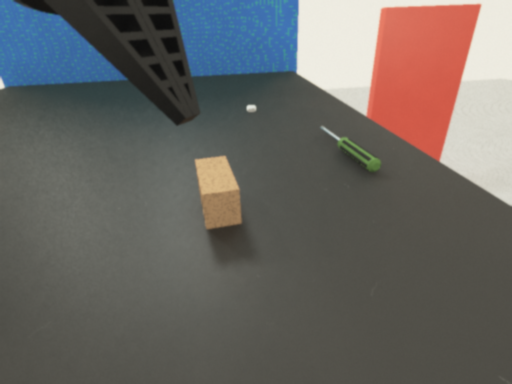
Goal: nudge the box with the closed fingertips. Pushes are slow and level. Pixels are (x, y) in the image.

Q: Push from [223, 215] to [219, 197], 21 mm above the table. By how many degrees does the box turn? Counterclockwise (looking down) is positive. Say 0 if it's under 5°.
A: 0
